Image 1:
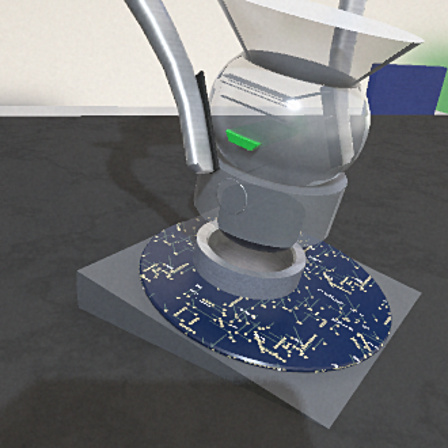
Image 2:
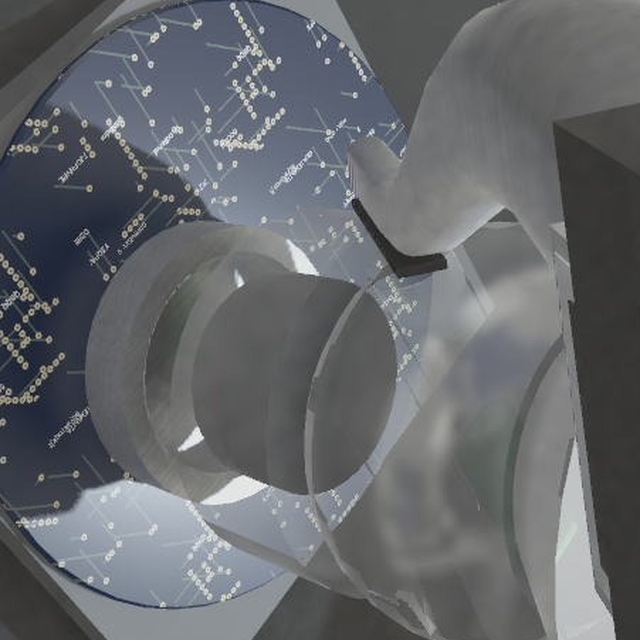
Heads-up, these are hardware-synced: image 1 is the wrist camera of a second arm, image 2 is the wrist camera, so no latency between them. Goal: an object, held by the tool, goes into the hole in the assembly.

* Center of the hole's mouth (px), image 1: (251, 246)
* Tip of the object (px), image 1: (256, 231)
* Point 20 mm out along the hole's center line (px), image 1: (266, 193)
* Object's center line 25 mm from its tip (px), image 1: (275, 161)
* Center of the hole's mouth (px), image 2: (235, 366)
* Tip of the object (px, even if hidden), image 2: (267, 372)
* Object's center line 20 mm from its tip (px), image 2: (377, 401)
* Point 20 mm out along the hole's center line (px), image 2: (338, 393)
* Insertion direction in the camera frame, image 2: [-0.60, -0.11, 0.79]
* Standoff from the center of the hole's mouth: 6.2 mm
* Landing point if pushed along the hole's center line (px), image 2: (237, 364)
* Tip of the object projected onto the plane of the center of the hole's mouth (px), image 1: (252, 246)
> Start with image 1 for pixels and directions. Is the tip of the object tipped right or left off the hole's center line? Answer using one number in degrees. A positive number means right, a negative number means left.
0.0
